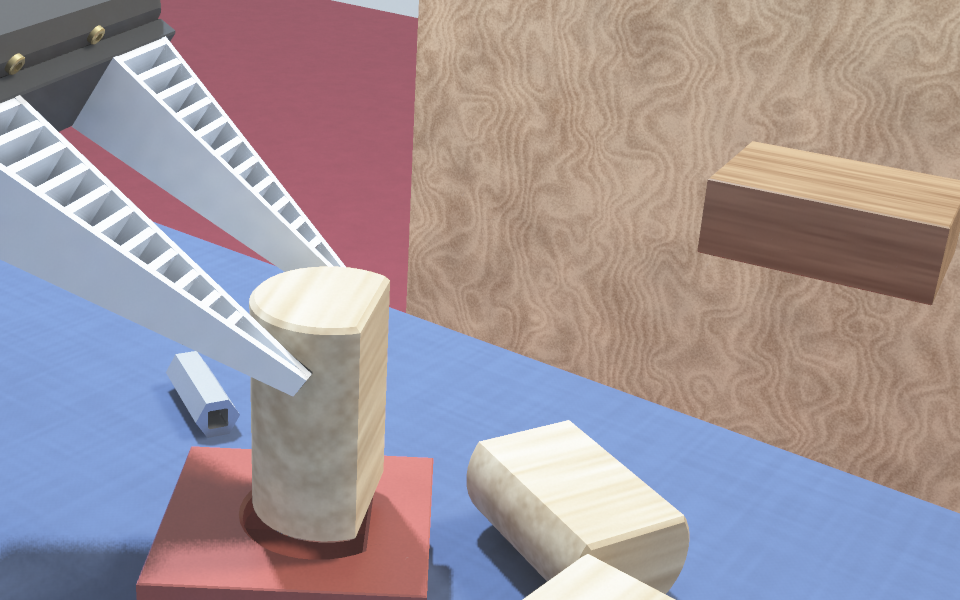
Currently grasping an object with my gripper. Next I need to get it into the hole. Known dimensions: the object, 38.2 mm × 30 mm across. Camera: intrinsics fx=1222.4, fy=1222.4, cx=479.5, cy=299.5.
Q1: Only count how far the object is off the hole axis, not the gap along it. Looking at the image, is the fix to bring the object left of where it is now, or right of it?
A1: The fix is to bring it left.
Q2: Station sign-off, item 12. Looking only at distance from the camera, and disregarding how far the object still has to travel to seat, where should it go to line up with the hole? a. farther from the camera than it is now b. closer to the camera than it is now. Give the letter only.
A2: a
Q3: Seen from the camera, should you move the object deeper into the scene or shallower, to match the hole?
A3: Deeper
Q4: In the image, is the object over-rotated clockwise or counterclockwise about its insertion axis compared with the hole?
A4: clockwise
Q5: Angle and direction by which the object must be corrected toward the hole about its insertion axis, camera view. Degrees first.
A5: 9.1° counterclockwise
